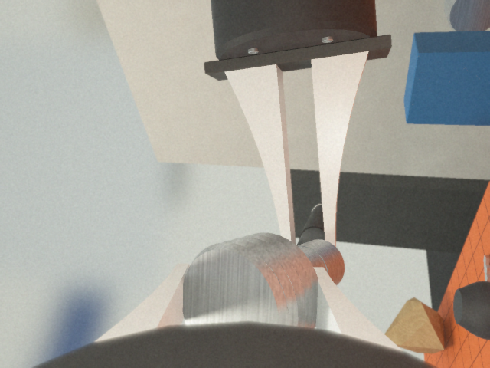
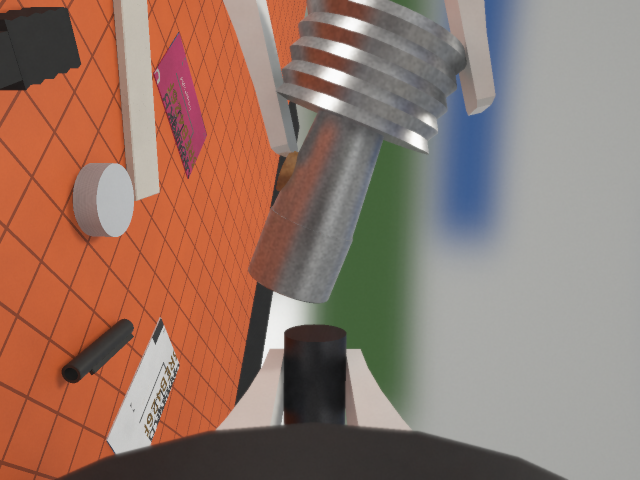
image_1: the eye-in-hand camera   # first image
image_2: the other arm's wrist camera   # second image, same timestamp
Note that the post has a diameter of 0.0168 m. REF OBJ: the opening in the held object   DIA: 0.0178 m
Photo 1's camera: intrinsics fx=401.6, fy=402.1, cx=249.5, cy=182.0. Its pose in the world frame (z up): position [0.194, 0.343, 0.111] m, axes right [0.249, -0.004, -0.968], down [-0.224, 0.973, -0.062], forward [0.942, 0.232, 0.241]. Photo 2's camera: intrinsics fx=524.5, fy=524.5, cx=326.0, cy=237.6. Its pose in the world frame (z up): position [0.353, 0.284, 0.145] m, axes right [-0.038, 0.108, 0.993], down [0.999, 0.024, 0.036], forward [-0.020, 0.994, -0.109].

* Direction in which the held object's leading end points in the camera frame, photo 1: [0.57, -0.04, 0.82]

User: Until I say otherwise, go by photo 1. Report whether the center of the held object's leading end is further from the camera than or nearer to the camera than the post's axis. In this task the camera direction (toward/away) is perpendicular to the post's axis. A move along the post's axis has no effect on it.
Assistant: Nearer
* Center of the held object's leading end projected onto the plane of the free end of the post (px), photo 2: (287, 335)
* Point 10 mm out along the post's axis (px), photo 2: (315, 296)
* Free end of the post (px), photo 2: (315, 332)
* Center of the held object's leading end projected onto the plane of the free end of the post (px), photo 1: (322, 255)
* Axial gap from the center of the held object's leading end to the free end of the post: 13.7 mm
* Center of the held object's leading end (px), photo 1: (321, 264)
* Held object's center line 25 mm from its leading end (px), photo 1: (294, 277)
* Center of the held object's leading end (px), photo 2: (288, 284)
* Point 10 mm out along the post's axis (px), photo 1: (306, 267)
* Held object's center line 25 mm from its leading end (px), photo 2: (323, 195)
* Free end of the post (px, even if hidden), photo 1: (308, 261)

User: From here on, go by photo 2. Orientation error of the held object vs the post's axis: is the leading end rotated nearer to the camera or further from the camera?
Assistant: Further
